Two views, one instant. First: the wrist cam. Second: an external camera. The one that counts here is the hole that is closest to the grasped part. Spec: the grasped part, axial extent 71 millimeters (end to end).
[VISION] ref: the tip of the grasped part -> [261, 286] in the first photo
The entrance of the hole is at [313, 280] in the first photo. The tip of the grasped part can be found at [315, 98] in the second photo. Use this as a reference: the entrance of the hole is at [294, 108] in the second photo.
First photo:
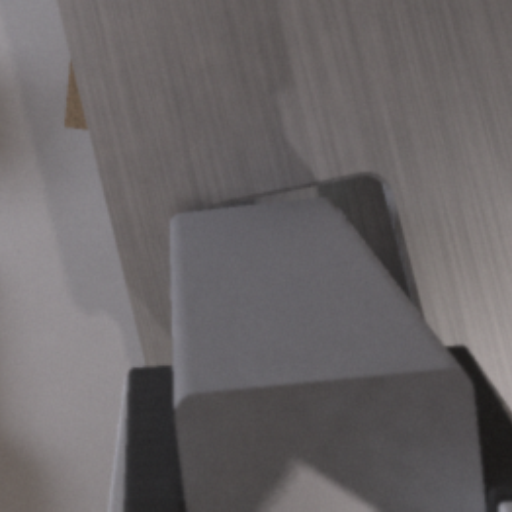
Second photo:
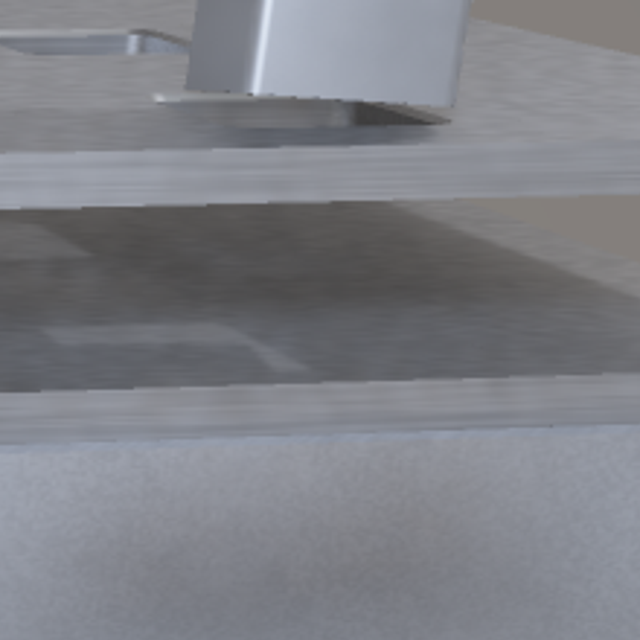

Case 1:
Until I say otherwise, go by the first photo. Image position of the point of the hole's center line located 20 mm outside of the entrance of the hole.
[319, 315]
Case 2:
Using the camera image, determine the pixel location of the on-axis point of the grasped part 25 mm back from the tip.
[278, 342]
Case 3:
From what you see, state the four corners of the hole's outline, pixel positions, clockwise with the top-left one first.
[203, 210], [382, 173], [427, 353], [246, 384]
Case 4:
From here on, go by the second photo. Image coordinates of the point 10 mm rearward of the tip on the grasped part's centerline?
[325, 29]
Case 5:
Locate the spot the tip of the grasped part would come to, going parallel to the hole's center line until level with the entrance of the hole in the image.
[312, 118]
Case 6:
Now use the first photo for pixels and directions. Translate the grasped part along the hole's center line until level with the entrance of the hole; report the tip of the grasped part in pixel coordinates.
[261, 281]
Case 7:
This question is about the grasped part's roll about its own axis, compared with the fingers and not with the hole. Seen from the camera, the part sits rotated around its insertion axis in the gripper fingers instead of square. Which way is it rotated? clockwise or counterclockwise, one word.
counterclockwise
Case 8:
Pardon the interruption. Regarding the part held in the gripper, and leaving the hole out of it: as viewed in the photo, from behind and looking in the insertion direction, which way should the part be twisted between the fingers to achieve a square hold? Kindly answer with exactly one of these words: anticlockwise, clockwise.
clockwise
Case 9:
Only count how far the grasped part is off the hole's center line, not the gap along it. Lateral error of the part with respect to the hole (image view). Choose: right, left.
Left
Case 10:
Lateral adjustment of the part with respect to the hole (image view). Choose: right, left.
Right
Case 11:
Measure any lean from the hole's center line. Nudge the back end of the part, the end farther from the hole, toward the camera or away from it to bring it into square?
Toward the camera
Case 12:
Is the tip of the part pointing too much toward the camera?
Yes
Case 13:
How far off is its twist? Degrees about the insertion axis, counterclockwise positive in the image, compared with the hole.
-7
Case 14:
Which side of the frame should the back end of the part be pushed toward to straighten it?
Left
